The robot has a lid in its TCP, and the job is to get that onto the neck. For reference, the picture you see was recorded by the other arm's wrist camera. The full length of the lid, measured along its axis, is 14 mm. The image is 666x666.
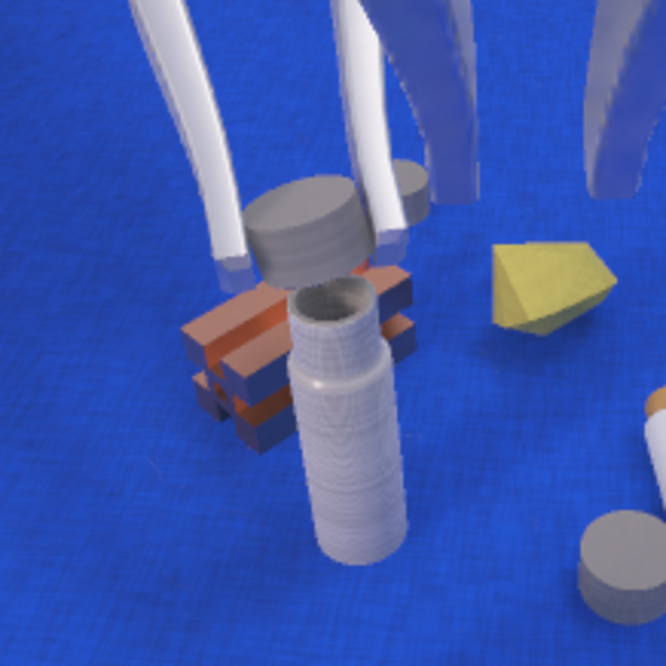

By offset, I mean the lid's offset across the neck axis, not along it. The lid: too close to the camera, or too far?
Too close

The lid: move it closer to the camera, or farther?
Farther

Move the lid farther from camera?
Yes

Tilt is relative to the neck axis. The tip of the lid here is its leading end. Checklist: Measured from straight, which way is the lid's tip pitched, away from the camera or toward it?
The tip is pitched 12° toward the camera.

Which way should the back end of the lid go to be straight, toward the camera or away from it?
Toward the camera, by 12°.

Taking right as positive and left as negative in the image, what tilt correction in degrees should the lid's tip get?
-10°

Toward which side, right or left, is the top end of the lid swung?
left

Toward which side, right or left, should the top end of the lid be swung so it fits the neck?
right

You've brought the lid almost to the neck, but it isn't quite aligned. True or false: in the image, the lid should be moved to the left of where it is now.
False
